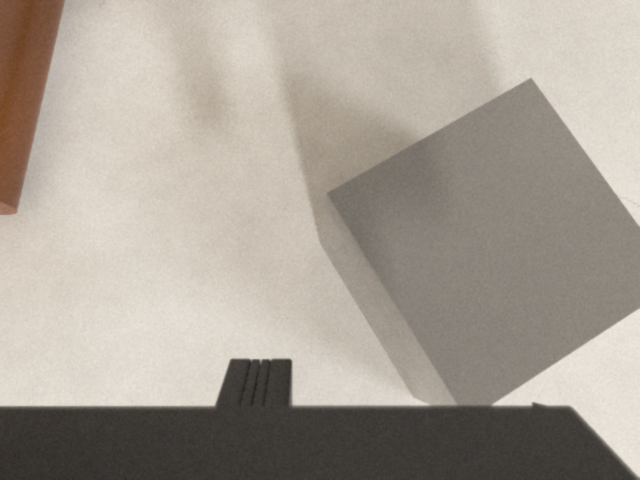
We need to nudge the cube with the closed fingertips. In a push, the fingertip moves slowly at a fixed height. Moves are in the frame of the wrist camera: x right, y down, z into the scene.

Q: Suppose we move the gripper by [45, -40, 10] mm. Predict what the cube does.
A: It slides, and turns clockwise by about 30° (seen from above).

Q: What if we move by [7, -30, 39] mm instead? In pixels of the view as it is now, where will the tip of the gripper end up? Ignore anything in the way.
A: [300, 246]

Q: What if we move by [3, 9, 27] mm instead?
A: [281, 388]

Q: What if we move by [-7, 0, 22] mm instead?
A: [244, 360]

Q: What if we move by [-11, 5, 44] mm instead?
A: [242, 361]
